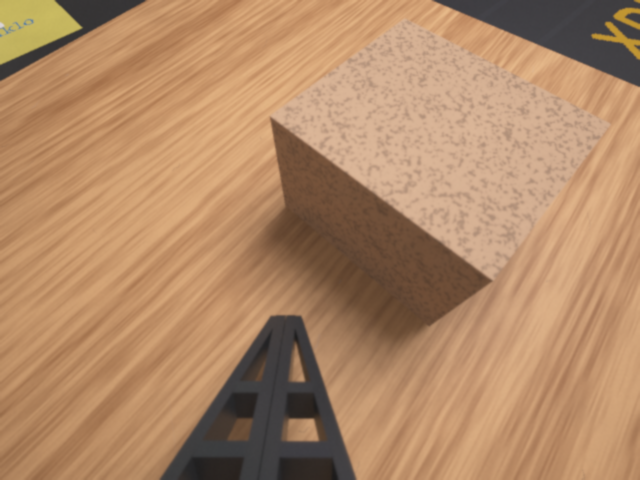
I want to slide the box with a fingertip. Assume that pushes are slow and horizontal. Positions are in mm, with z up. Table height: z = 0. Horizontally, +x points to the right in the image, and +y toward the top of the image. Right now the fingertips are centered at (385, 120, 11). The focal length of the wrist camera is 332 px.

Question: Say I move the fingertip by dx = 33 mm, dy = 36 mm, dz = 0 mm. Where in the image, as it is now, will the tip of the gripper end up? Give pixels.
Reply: (387, 216)

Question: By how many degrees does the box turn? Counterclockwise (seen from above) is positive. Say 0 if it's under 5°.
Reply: 0
